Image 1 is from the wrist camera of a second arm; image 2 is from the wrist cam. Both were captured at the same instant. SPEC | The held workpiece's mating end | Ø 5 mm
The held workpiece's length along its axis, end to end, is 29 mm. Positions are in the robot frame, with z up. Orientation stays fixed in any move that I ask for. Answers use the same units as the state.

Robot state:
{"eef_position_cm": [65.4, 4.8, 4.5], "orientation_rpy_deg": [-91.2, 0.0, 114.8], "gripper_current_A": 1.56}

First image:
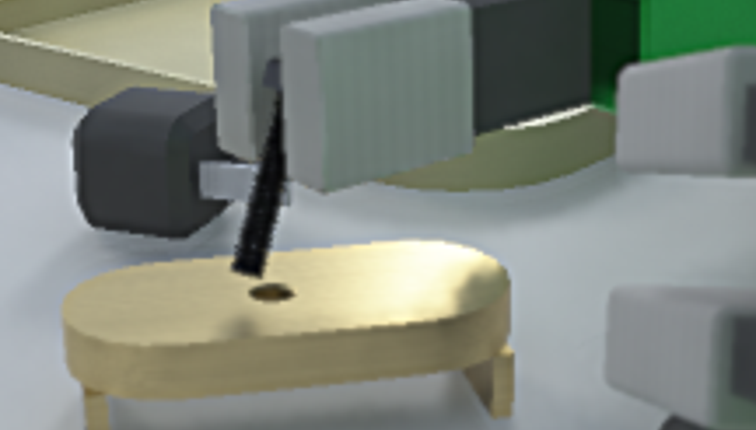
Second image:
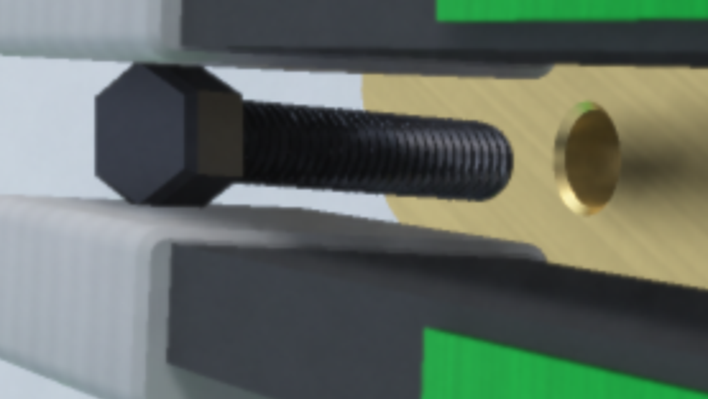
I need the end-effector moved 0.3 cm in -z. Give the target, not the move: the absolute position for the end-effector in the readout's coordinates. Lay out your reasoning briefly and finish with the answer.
Now at [65.4, 4.8, 4.5]
Move by [0.0, 0.0, -0.3]
x: 65.4 + 0.0 = 65.4
y: 4.8 + 0.0 = 4.8
z: 4.5 - 0.3 = 4.2
Answer: [65.4, 4.8, 4.2]
